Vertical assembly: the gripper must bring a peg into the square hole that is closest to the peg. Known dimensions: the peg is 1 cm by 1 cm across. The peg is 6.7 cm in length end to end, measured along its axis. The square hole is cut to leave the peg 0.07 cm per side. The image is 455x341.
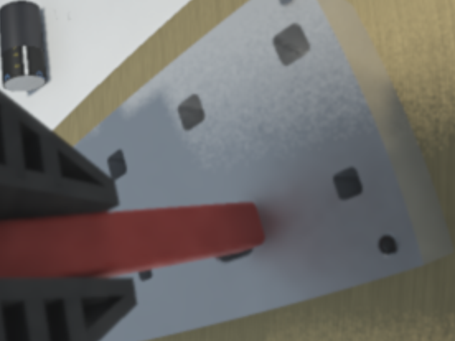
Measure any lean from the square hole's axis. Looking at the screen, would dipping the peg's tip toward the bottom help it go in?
Yes
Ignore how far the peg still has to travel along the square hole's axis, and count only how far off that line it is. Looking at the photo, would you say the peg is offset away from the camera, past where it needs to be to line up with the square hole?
No
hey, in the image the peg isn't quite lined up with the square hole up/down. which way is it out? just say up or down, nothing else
up
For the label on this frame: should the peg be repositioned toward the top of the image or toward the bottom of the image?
Bottom
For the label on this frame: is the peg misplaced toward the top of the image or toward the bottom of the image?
Top
